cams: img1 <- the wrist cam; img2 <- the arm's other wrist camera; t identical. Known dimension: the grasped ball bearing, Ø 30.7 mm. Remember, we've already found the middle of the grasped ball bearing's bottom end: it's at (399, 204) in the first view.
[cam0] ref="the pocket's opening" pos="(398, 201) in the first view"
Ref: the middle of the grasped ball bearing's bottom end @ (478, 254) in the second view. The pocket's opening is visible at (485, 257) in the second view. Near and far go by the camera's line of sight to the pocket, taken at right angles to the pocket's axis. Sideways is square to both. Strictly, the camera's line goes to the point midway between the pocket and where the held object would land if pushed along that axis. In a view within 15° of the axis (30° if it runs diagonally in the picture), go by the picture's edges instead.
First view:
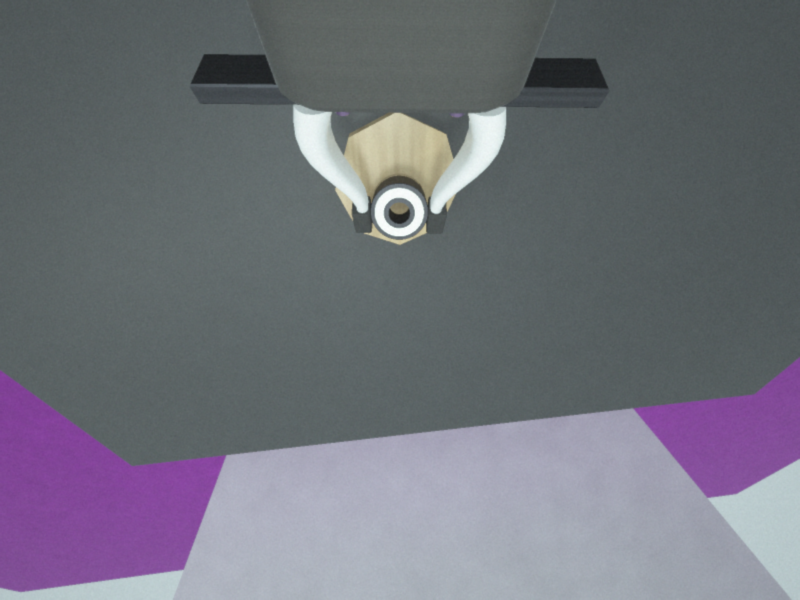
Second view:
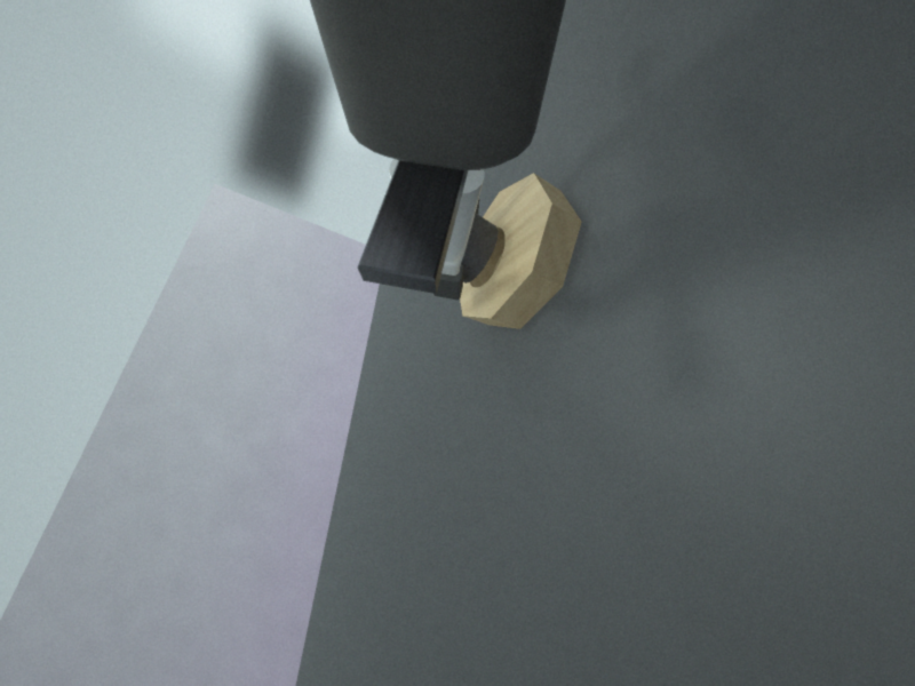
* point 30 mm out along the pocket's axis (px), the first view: (404, 221)
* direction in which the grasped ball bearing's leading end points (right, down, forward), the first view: [0.00, -0.60, 0.80]
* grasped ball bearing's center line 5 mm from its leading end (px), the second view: (469, 249)
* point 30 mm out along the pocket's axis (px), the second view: (431, 232)
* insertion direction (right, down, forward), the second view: [0.86, 0.26, 0.44]
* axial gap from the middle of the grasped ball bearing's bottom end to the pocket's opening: 4.4 mm
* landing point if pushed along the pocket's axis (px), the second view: (485, 257)
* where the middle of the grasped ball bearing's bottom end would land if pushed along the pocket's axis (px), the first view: (398, 201)
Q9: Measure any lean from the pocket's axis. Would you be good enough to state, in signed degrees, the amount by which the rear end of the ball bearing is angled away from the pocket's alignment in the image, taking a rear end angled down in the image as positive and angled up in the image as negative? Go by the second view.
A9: -4°
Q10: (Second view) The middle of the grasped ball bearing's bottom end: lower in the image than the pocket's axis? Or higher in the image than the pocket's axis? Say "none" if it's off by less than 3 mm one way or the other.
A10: none
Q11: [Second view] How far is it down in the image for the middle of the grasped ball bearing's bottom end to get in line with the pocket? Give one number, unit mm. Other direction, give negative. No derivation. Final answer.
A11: 0.0
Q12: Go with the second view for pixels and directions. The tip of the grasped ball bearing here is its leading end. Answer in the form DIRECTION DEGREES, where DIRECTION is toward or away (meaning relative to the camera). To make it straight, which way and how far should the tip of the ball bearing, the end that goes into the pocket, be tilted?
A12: away 4
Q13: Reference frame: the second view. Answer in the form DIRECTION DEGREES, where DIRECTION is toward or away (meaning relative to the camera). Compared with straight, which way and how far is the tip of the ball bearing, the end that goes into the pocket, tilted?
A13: toward 4
